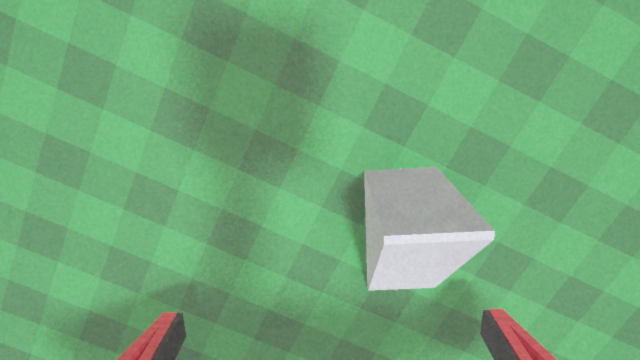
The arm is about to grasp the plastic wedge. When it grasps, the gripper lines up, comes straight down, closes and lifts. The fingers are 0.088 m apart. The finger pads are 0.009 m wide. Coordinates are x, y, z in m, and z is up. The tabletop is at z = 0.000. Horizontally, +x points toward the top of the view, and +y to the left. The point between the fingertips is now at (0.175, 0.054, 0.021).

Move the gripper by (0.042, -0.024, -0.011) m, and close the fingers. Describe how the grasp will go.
It's held firmly, and lifts cleanly.
